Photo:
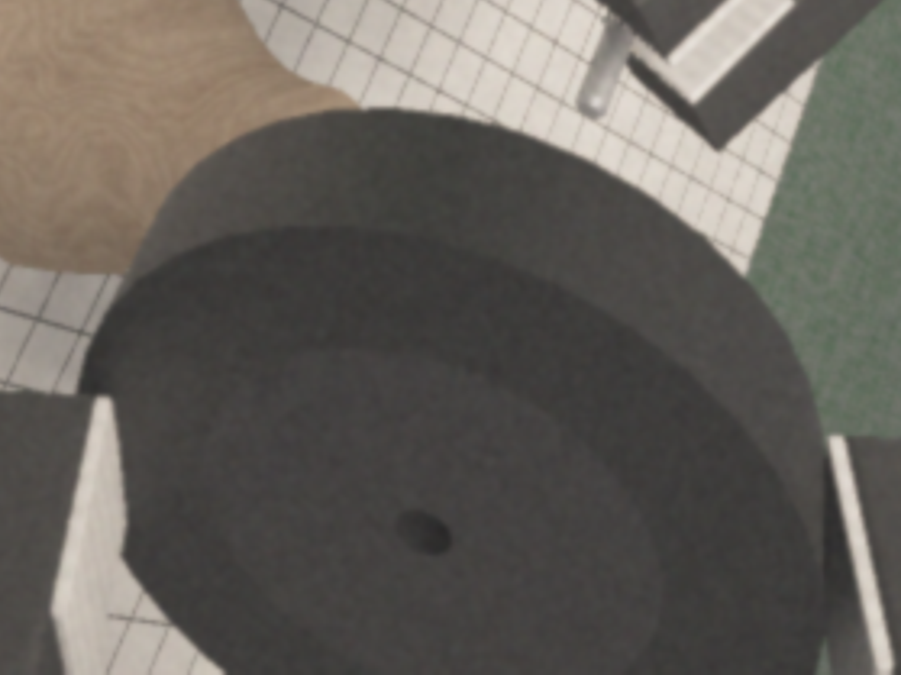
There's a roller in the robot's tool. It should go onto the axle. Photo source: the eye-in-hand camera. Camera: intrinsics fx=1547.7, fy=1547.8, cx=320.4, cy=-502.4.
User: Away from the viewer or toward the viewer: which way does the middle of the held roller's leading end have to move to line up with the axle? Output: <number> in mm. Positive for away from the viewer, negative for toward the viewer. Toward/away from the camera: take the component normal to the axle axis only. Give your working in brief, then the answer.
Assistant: Leading end at (459, 386), axle at (589, 110)
Gap along the axis ≈ 32.7 mm
Pushed straight on, it lands at (580, 84)
Its miss has a component of 20.0 px toward the viewer
Scale that way ≈ 6.96 px/mm
Offset = 20.0 / 6.96 = 2.9 mm
=> 2.9
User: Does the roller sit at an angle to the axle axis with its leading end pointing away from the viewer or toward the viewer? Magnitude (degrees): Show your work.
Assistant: Leading end at (459, 386)
10 mm back along its center line: (430, 502)
If it were straight, that would be at (412, 506)
The difference has a component of 10.8 px toward the viewer
At about 7.04 px/mm, that's 10.8 / 7.04 = 1.5 mm
Its tail end leans asin(1.5 / 10) = 9° that way, so its leading end points away from the viewer
=> away, 9°
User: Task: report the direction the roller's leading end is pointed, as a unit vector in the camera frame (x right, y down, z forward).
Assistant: [0.29, -0.34, 0.89]
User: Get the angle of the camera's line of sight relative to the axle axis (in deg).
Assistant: 50°
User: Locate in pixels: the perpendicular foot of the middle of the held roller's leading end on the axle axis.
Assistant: (471, 415)
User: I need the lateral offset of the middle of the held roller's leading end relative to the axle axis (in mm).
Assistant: 3.3 mm
